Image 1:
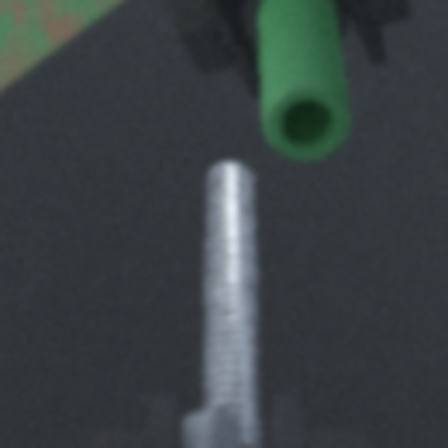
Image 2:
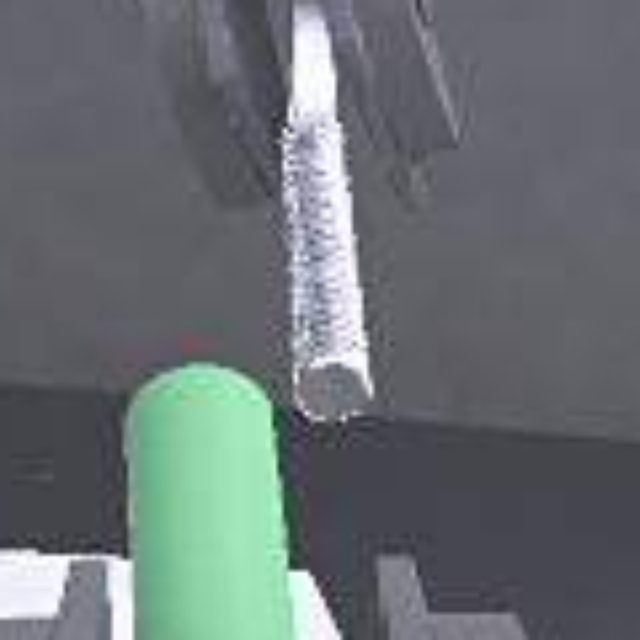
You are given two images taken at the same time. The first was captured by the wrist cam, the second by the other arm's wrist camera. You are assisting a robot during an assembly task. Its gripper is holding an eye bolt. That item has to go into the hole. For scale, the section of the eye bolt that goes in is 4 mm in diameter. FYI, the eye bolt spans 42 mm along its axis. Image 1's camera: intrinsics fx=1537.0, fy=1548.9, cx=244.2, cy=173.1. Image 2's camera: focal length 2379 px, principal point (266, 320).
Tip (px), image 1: (231, 180)
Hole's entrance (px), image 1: (307, 123)
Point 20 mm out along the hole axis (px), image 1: (319, 253)
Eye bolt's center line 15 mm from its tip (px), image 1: (230, 307)
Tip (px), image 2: (332, 392)
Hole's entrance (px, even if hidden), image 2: (198, 416)
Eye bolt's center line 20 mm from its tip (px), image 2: (318, 212)
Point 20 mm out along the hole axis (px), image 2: (181, 183)
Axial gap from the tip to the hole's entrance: 3.1 mm
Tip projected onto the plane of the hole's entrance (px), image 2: (338, 431)
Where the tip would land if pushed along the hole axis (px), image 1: (231, 162)

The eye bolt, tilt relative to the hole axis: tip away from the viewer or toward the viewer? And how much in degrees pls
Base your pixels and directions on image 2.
9° toward

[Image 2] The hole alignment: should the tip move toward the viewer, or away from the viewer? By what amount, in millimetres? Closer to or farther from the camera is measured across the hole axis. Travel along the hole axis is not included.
2.0 mm toward

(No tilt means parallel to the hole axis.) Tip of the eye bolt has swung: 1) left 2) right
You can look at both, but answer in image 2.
1

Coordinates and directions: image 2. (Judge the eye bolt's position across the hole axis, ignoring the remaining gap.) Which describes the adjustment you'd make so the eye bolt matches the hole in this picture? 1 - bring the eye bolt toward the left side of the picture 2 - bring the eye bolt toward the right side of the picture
1

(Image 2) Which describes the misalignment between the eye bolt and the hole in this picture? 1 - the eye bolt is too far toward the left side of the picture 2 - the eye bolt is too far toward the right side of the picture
2
